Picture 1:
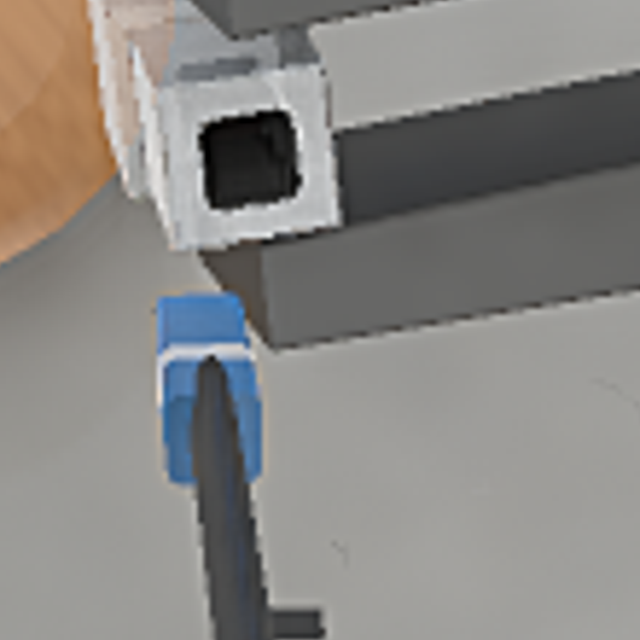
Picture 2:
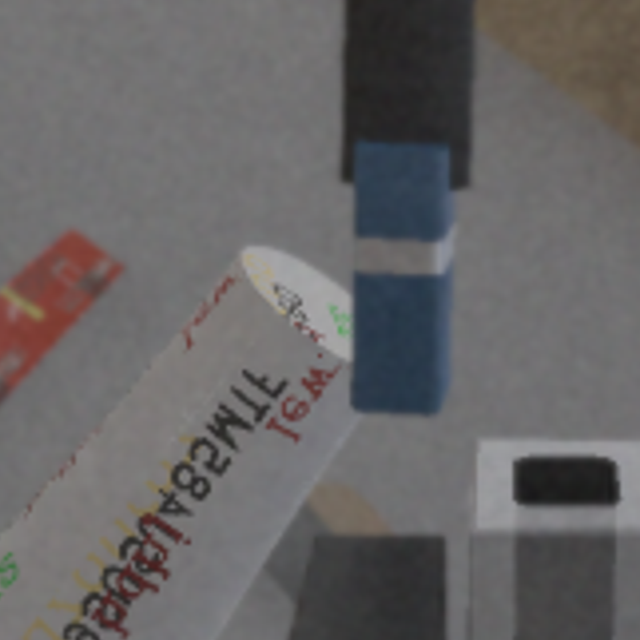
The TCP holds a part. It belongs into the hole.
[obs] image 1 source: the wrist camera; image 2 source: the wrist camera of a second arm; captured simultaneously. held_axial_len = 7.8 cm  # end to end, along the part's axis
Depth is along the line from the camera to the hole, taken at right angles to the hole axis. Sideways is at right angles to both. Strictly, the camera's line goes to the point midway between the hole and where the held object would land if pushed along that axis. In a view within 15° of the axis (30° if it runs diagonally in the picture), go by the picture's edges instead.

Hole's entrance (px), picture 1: (250, 160)
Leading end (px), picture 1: (199, 334)
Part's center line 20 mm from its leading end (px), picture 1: (216, 455)
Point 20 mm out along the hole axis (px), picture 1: (298, 260)
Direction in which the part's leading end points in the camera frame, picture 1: [-0.07, -0.19, 0.98]
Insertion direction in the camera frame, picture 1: [-0.15, -0.19, 0.97]
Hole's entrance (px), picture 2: (565, 481)
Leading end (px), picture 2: (401, 398)
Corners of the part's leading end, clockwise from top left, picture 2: (364, 380), (452, 385), (439, 418), (347, 412)
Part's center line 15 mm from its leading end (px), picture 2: (405, 178)
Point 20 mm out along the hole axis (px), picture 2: (572, 182)
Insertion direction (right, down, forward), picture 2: [-0.02, 0.98, 0.18]
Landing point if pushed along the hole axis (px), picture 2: (400, 441)
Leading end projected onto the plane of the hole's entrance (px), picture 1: (193, 317)
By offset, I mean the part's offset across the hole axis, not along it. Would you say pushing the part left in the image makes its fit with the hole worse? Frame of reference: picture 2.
Yes
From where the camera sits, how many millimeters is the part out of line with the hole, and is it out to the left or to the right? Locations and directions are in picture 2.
10.8 mm, to the left
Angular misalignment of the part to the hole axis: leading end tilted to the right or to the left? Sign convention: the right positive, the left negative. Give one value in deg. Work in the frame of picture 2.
-1
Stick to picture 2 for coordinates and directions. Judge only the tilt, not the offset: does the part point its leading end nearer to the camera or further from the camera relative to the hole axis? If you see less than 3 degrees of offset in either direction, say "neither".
Nearer
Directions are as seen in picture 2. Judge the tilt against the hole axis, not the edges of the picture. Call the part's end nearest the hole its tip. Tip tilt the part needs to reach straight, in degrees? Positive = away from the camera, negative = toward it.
+4°
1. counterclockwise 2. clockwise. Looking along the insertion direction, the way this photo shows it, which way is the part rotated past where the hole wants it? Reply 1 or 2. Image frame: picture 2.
2
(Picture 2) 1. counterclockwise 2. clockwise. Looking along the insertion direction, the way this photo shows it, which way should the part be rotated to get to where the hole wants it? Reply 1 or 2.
1
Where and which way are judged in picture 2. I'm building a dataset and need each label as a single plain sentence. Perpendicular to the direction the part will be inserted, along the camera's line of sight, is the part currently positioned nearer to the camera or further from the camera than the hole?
It is positioned further from the camera.
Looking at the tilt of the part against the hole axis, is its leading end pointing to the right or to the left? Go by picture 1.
Right
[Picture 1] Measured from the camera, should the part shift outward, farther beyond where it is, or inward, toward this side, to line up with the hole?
Inward
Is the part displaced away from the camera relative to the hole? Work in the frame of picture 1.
Yes
